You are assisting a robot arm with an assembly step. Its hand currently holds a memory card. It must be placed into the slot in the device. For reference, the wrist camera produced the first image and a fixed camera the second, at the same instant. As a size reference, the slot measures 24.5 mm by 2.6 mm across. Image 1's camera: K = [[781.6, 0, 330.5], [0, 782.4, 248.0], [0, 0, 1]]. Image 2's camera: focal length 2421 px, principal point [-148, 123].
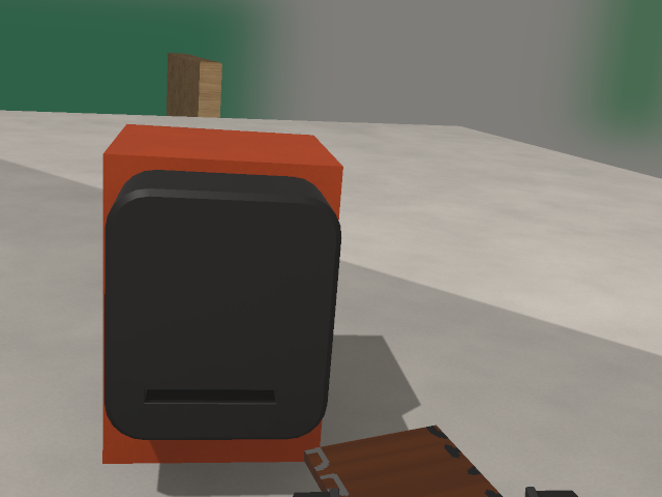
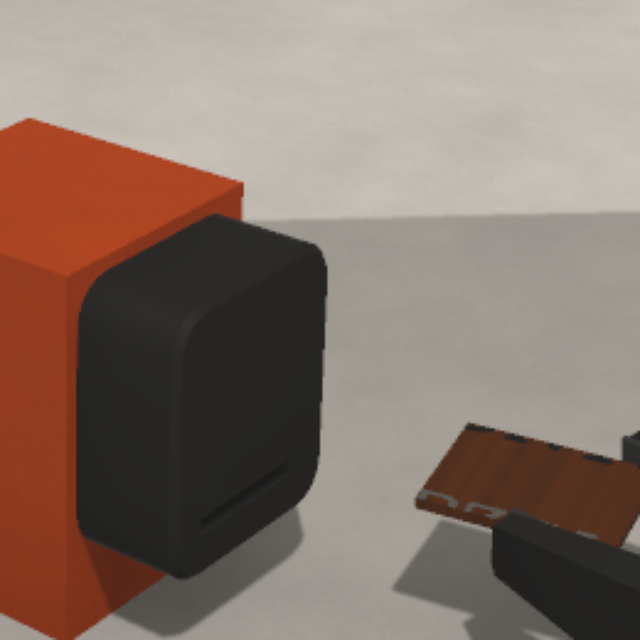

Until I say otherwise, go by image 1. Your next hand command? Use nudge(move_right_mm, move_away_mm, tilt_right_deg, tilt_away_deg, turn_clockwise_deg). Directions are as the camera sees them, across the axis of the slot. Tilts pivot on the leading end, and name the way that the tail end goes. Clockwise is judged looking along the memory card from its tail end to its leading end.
nudge(-26.3, -4.8, -10, -3, 5)
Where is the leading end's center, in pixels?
[371, 442]
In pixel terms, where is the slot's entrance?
[211, 396]
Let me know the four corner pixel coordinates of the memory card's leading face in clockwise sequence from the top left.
[303, 449], [435, 424], [435, 435], [303, 460]
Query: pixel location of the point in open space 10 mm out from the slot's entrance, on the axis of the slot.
[211, 422]
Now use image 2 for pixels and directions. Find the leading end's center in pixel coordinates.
[441, 464]
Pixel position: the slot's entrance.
[246, 496]
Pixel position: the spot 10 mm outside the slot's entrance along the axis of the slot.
[298, 517]
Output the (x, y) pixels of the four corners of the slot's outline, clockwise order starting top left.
[201, 519], [289, 460], [288, 474], [201, 533]
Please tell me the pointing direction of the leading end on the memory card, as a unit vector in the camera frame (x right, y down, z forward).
[-0.84, -0.18, 0.51]
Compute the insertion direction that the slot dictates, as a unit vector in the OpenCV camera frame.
[-0.73, -0.24, 0.65]
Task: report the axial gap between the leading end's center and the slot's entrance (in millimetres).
20.0 mm
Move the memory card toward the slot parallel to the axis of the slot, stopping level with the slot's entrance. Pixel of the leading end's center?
[337, 425]
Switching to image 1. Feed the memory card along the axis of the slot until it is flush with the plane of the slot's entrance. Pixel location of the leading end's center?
[351, 389]
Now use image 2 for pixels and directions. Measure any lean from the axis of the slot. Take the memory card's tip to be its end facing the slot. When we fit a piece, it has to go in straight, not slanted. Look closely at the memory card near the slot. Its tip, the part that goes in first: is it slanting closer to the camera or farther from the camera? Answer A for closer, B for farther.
A
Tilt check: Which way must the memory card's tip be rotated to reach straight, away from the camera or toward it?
The tip must be rotated 9° away from the camera.
